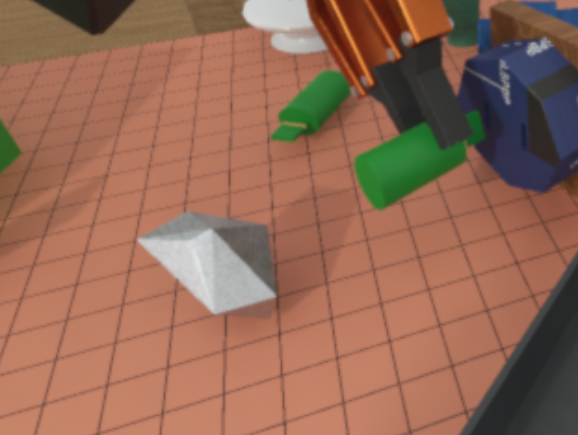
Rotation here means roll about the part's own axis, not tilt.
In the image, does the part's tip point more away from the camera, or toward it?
away
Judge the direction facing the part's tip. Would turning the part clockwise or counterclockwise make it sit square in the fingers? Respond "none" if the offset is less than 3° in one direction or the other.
clockwise
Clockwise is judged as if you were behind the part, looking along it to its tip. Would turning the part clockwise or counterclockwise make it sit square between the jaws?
counterclockwise
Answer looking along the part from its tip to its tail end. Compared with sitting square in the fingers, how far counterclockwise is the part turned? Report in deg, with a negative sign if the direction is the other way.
25
